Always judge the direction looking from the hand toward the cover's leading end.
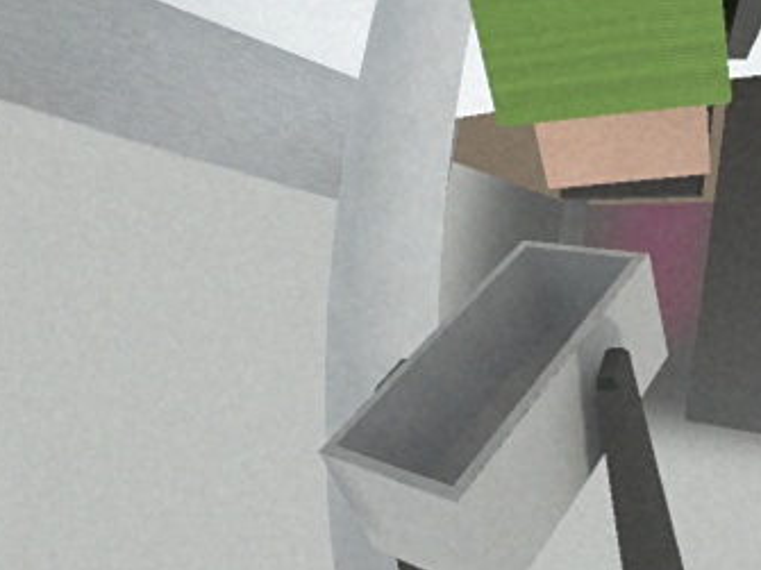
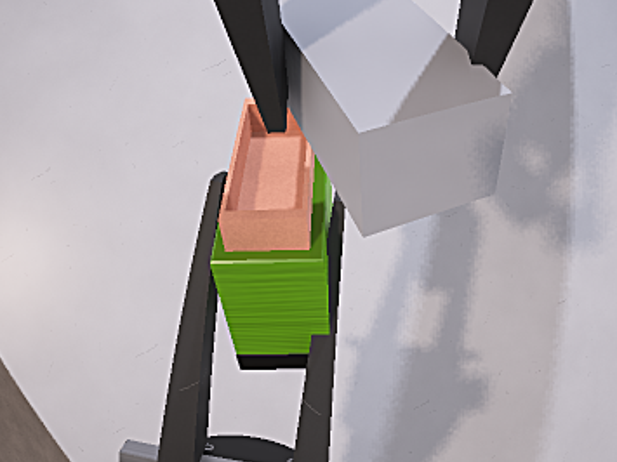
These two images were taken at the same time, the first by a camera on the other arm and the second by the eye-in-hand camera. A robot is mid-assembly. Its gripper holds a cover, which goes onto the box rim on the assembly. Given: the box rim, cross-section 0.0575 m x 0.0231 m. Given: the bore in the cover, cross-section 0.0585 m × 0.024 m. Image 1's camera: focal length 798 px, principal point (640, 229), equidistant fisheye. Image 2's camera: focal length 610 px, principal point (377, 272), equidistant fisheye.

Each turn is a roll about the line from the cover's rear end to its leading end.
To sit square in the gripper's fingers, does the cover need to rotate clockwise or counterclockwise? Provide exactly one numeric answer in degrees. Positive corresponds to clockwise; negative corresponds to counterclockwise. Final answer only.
22

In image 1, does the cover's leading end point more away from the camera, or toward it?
toward

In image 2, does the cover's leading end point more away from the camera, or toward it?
away
